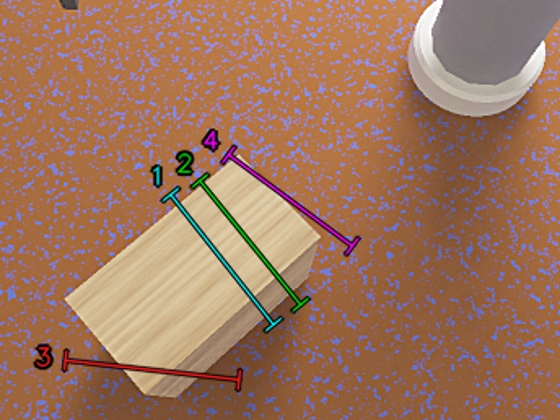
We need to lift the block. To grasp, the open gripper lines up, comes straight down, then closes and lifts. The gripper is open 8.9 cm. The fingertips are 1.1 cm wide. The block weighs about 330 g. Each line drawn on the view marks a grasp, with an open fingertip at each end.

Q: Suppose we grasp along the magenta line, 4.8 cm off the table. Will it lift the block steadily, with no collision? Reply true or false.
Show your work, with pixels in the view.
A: Open fingertips: (228, 154) and (352, 246)
Way in: clear.
Between the pads: nothing. They close 0.3 cm to the side of it.
Answer: false
